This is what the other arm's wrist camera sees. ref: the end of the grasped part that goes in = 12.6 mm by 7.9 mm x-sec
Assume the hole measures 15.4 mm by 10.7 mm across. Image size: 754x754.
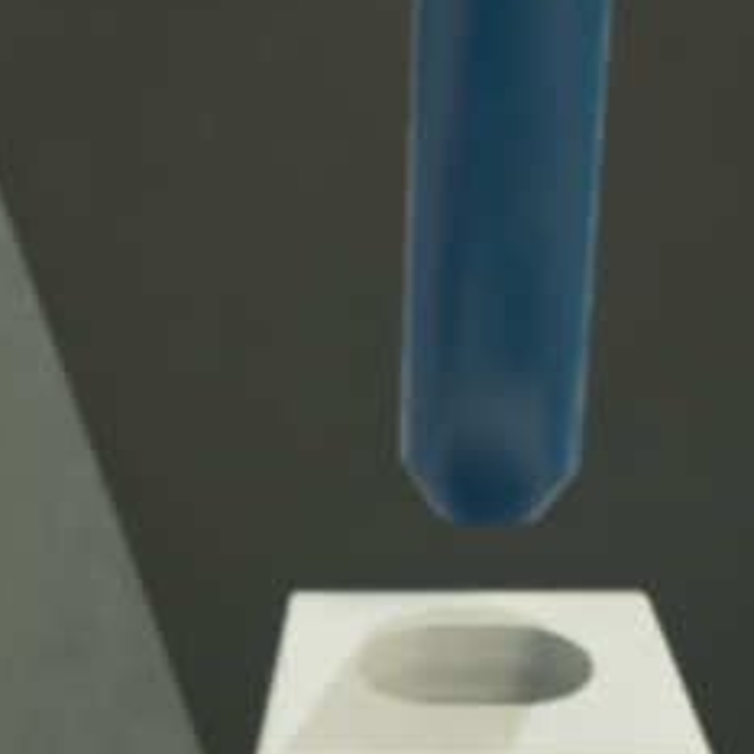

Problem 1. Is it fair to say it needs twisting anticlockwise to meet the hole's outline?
No
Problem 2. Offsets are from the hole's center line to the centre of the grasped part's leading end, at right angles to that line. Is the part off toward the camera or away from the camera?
away from the camera
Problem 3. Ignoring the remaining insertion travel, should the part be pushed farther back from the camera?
No.
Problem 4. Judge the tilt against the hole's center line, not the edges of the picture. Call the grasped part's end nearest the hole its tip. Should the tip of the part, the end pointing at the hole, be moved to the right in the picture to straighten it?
Yes
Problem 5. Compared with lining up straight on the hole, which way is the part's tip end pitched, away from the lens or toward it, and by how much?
Away from the lens, 7°
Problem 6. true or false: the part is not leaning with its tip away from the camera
false
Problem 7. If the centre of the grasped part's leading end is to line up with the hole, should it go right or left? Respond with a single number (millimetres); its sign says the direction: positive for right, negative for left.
-0.8
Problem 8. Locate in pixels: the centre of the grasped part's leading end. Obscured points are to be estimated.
(487, 507)
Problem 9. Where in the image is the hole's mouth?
(475, 662)
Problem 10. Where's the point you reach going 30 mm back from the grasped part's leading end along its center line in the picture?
(507, 92)
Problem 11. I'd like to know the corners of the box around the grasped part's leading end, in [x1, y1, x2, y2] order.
[434, 491, 540, 524]
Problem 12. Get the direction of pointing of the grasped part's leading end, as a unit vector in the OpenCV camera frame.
[-0.03, 0.97, 0.25]
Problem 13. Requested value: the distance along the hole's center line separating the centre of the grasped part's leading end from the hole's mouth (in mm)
6.9 mm
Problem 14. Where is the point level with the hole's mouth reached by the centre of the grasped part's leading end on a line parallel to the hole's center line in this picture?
(487, 600)
